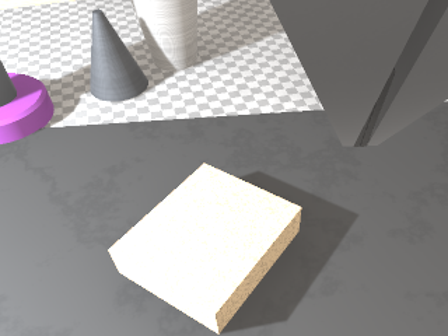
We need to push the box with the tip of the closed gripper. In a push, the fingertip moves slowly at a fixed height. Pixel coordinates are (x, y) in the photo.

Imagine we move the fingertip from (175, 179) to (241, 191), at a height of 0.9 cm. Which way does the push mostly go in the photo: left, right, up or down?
right

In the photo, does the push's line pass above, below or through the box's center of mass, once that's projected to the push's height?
Above it

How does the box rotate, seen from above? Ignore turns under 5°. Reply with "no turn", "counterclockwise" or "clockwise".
clockwise
